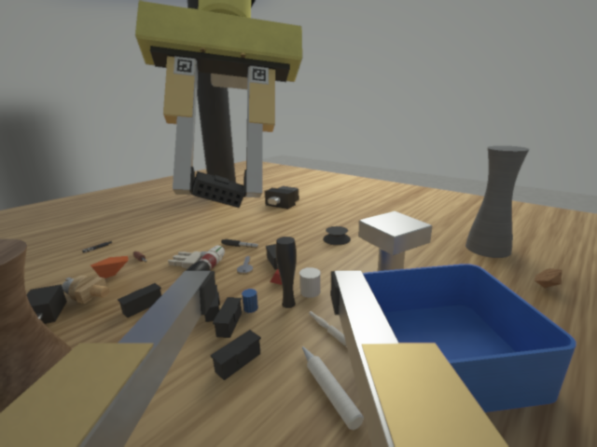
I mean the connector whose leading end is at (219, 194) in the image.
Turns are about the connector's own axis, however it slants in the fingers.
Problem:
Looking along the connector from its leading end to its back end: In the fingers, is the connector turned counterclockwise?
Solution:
No
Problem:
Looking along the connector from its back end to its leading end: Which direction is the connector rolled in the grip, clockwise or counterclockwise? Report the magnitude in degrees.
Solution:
17 deg counterclockwise
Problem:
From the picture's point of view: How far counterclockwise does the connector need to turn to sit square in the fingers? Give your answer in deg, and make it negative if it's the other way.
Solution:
17
